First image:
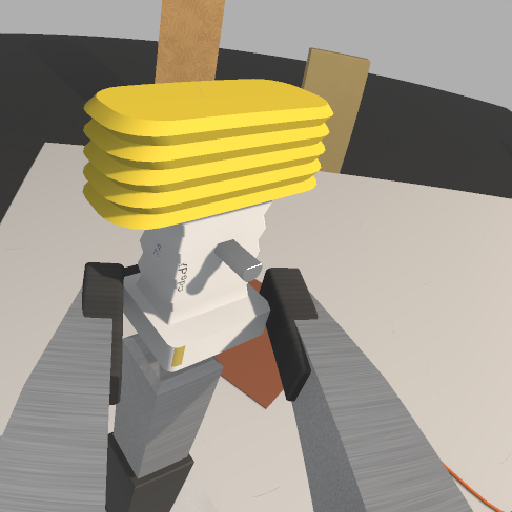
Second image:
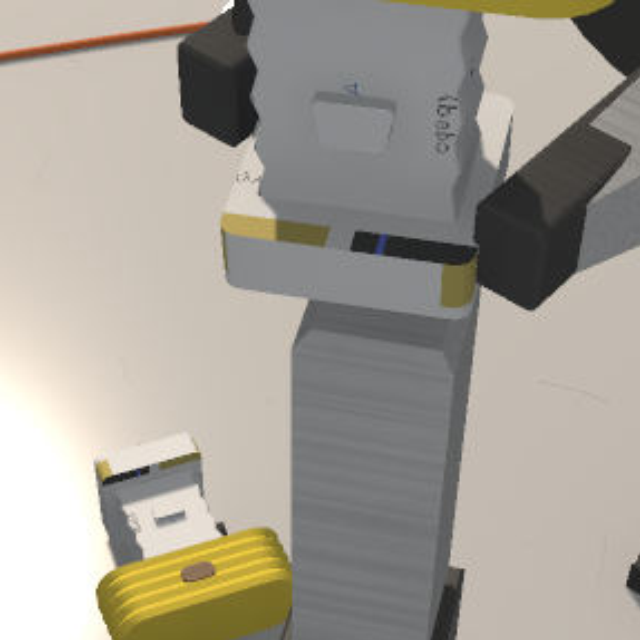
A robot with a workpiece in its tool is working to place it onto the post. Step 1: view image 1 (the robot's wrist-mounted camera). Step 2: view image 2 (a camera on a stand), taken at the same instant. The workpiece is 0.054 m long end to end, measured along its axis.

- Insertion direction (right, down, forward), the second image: [0.01, 0.59, 0.81]
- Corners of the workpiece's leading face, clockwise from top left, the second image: (280, 125), (511, 154), (468, 324), (221, 288)
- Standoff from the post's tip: 11.1 mm
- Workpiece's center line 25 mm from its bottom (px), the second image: (370, 29)
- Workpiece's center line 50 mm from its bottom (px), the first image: (220, 115)
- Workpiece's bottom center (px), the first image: (187, 315)
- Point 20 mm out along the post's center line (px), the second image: (398, 154)
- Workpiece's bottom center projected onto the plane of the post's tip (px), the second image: (366, 295)
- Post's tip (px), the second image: (389, 295)
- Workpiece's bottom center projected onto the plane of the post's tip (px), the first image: (181, 343)
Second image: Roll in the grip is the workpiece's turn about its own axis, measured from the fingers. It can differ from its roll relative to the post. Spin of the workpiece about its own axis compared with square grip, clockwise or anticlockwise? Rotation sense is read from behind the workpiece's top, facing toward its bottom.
Anticlockwise
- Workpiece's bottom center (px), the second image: (370, 219)
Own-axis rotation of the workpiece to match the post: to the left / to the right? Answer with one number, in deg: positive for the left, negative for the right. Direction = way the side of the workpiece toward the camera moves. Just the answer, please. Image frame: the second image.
0
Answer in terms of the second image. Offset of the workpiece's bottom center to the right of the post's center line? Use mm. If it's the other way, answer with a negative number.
-2.7
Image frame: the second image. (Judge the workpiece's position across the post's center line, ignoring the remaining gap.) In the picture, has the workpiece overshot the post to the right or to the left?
It has overshot to the left.
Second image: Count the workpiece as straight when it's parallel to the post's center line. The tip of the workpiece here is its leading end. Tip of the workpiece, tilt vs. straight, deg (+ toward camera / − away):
-3°
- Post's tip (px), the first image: (173, 348)
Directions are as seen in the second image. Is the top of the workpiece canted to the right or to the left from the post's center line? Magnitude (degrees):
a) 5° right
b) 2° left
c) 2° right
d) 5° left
b
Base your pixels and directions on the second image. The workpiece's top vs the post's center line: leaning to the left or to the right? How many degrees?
Left, 2°
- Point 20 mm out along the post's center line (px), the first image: (184, 294)
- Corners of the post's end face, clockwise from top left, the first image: (132, 337), (183, 319), (214, 359), (161, 381)
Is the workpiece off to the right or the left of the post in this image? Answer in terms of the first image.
The right
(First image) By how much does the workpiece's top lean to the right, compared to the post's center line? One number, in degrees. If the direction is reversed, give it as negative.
-2
